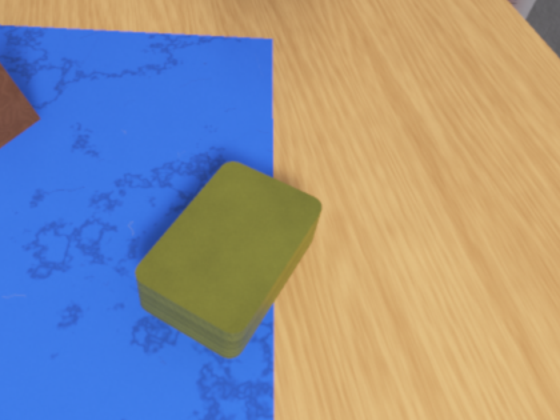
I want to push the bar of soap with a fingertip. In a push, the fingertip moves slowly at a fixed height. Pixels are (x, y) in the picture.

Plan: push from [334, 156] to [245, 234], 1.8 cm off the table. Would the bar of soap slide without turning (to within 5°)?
Yes.
